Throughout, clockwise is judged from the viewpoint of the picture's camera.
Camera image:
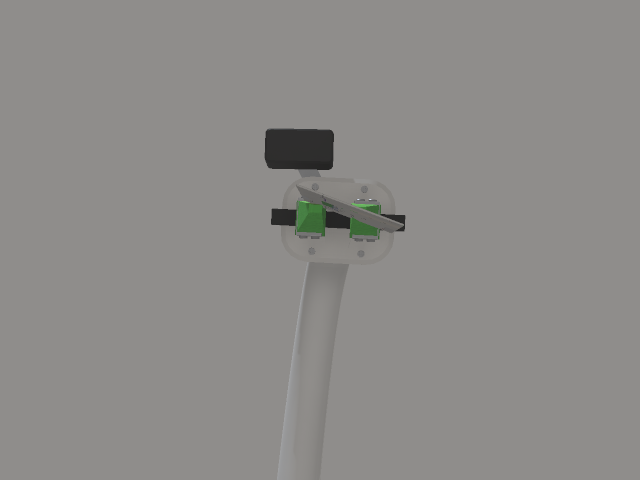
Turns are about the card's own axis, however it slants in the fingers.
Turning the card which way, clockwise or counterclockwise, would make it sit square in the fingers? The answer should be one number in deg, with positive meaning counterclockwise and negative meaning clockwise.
+18

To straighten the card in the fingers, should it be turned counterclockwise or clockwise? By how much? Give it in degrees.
Counterclockwise, 18 degrees
